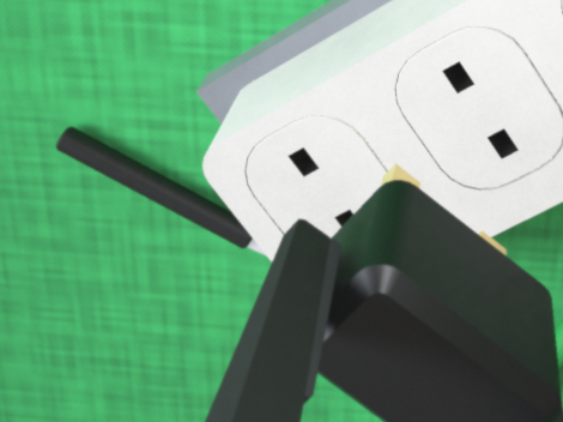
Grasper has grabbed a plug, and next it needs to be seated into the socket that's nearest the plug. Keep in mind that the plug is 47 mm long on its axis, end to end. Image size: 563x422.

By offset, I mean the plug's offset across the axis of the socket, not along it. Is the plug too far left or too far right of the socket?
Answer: left

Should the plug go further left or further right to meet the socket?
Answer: right

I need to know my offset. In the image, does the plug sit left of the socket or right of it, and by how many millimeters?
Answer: Left of it, 8.2 mm

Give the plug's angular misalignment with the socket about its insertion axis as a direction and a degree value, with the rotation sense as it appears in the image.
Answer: anticlockwise 18.3 deg

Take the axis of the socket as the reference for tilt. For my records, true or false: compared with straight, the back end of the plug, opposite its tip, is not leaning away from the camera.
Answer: True

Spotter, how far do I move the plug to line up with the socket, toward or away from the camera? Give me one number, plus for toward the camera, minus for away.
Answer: -4.8 mm

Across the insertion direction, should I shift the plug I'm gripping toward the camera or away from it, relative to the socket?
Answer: I should shift it away from the camera.

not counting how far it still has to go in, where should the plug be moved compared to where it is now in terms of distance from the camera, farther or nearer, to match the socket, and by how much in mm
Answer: farther, 4.8 mm

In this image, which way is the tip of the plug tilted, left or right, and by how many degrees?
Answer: Right, 2.2 degrees

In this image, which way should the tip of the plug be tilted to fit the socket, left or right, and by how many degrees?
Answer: Left, 2.2 degrees

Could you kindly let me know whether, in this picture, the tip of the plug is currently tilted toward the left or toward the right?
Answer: The tip is tilted toward the right.
